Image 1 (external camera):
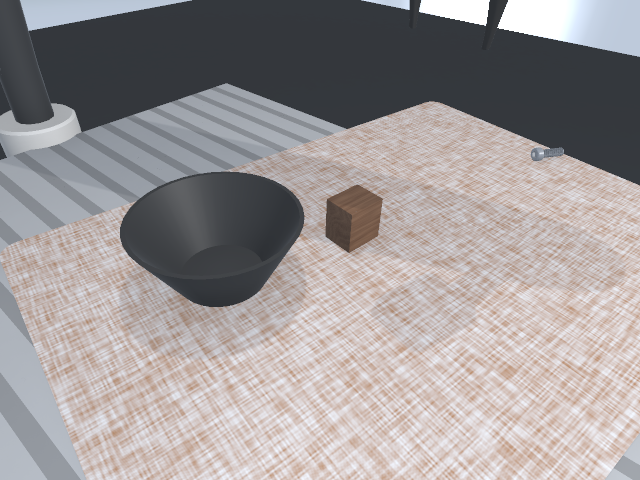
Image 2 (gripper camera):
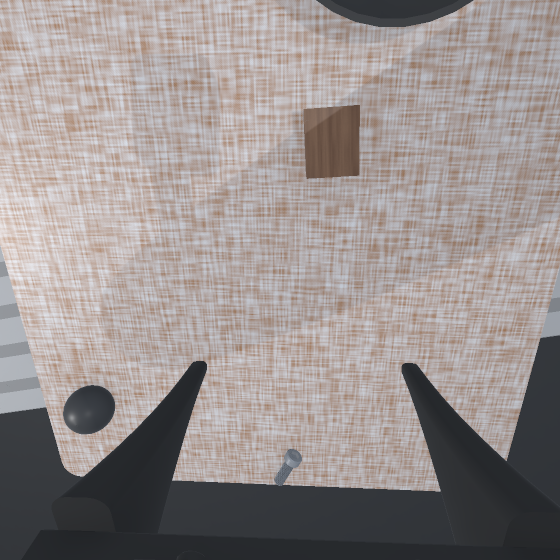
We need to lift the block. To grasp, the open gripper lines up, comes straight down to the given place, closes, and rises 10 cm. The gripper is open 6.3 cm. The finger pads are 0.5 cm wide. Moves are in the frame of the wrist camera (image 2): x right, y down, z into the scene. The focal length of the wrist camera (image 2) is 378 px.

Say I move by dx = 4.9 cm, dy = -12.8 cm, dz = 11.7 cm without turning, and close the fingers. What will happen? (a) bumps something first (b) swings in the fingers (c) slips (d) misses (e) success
a

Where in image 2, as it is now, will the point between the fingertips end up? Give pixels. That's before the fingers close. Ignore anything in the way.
(369, 123)

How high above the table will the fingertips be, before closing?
1.0 cm

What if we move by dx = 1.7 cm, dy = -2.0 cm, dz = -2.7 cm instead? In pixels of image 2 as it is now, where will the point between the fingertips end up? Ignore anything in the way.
(375, 314)

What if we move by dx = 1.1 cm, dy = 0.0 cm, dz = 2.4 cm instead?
(326, 352)
